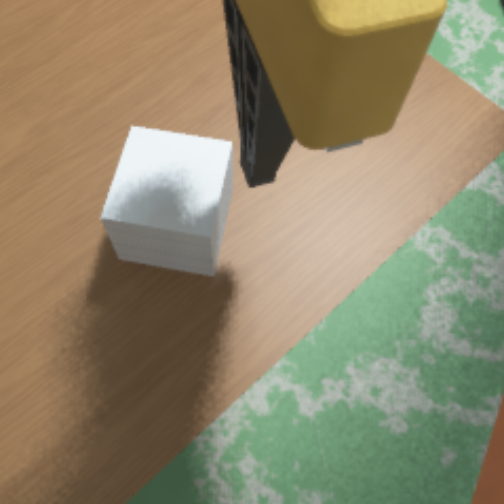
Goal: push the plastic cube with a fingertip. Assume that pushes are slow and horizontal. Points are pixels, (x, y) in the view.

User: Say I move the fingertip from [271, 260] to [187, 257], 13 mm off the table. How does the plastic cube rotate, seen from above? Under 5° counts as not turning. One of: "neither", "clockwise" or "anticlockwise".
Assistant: clockwise

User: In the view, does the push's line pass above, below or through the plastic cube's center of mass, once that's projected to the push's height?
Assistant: Below it

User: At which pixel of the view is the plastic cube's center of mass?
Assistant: [173, 202]

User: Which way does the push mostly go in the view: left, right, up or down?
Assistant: left
